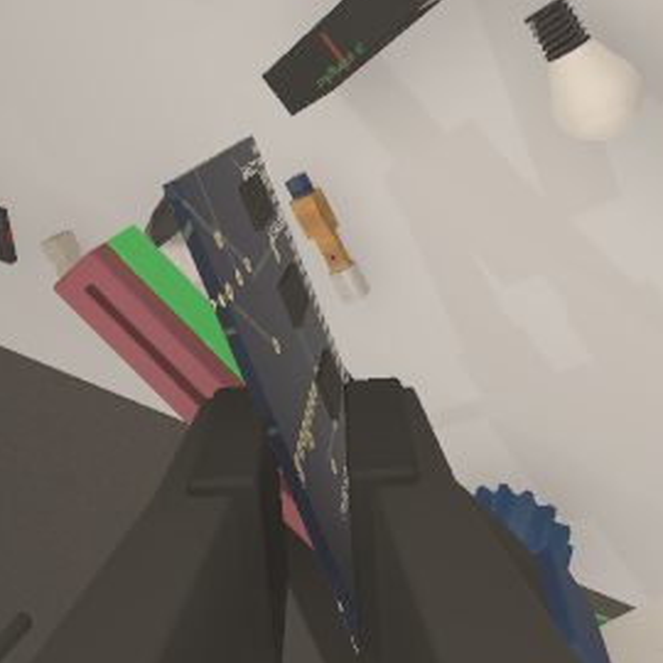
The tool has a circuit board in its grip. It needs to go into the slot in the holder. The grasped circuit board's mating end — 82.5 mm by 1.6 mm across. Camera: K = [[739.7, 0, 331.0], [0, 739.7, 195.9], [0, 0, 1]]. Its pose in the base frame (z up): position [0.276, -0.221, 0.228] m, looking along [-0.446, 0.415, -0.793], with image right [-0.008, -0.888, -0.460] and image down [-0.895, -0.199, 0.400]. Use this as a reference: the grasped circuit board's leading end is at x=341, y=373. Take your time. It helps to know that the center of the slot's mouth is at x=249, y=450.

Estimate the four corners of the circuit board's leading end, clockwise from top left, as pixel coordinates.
x=247, y=150, x=257, y=146, x=426, y=576, x=418, y=578
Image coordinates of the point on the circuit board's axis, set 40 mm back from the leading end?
x=317, y=527
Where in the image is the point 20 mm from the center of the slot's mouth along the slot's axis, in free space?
x=226, y=515
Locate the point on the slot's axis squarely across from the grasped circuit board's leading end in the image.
x=239, y=477
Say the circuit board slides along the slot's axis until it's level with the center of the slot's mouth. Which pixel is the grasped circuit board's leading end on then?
x=344, y=352
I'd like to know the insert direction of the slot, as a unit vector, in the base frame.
[-0.28, 0.38, -0.88]
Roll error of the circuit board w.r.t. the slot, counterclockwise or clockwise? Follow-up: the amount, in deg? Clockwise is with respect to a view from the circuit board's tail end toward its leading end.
Clockwise, 23°
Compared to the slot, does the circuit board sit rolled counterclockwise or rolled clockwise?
Clockwise
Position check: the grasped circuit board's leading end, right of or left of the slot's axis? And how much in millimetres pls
Right, 11.9 mm
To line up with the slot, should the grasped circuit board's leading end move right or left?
Left
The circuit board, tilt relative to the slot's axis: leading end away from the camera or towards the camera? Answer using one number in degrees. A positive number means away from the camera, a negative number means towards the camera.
-1
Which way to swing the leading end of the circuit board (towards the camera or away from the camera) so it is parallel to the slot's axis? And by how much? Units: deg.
Away, 1°
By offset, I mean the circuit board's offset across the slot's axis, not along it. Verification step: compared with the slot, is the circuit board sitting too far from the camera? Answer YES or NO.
NO
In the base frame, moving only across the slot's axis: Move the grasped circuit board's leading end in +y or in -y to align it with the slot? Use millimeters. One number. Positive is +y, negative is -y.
13.4
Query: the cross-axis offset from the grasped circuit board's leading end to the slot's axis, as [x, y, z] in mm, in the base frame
[-18.6, 13.4, 11.8]
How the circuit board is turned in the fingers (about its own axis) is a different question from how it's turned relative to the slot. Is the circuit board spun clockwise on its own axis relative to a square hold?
No
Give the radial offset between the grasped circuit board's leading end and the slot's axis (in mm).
25.8 mm
